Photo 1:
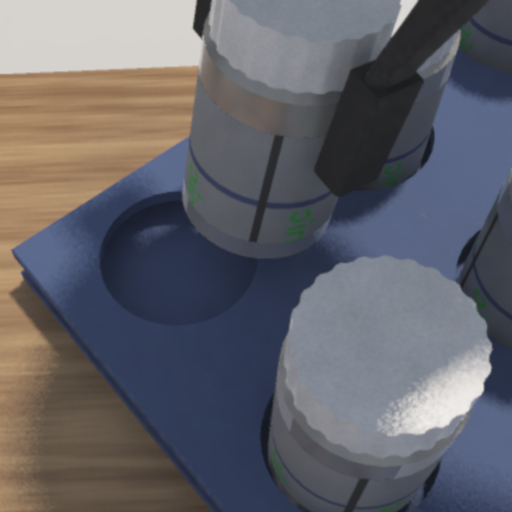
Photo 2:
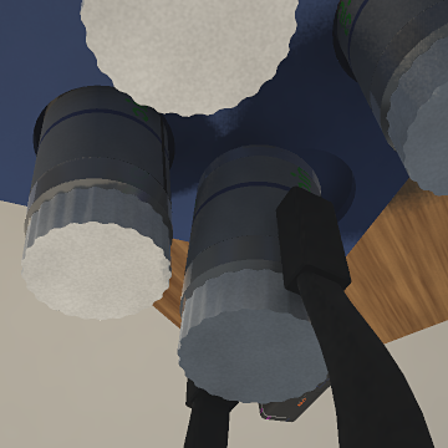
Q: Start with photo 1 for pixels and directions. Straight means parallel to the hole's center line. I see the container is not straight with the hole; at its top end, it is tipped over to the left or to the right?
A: It is tipped to the right.
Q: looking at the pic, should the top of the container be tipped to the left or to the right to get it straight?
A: left
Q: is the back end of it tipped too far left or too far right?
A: right
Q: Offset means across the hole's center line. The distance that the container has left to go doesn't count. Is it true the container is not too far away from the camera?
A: No
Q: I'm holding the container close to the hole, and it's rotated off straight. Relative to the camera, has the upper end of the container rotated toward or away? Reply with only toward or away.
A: away
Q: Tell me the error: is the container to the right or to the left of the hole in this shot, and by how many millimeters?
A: To the right, 21 millimeters
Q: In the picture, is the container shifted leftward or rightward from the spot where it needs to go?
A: It's shifted rightward.
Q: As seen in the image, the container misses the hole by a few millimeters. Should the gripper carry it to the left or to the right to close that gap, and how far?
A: To the left, 21 mm
